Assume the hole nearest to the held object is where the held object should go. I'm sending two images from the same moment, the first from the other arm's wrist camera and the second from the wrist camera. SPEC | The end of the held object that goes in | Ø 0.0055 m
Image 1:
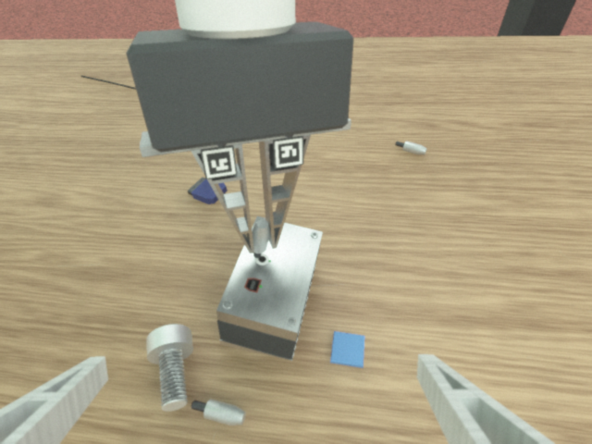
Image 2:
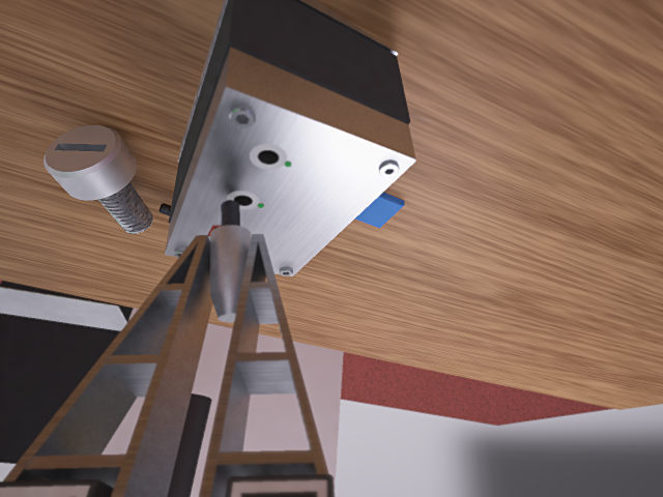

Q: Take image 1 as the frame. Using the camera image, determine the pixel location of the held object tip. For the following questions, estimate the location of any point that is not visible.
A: (257, 255)
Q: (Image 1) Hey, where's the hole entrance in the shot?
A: (262, 259)
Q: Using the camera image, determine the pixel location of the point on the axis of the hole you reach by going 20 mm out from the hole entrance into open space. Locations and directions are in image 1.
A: (262, 242)
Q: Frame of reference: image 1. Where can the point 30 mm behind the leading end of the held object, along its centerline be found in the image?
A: (261, 229)
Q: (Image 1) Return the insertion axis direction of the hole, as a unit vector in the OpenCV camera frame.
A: [-0.10, 0.65, 0.75]
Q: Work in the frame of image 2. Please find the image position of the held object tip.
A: (230, 203)
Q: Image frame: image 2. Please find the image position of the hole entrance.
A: (243, 200)
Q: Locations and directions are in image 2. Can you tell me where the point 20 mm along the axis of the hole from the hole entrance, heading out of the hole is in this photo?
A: (239, 258)
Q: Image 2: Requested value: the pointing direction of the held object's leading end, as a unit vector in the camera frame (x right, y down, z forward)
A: [-0.14, -0.89, 0.44]
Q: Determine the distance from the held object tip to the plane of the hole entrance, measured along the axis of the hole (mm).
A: 2 mm
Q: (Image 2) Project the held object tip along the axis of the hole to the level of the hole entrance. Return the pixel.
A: (230, 197)
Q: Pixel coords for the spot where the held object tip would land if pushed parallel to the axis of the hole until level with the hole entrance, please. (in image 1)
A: (257, 257)
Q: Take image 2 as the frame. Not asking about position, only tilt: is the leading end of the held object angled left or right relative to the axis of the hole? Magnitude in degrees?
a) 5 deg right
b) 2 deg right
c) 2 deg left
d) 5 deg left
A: d
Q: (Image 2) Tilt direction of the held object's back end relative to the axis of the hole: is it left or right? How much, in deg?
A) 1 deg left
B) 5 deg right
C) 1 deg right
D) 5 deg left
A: B
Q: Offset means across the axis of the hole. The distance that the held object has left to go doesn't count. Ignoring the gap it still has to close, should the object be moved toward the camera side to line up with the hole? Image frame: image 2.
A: No
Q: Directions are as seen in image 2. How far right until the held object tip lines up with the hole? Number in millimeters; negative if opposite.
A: 4
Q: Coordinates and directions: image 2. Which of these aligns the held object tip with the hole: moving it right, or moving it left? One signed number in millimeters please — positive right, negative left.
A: 4
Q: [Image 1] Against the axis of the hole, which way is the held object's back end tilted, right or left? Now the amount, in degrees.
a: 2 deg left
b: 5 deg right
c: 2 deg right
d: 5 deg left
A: b
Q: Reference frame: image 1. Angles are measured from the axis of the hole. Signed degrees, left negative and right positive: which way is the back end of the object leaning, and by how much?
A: +5°
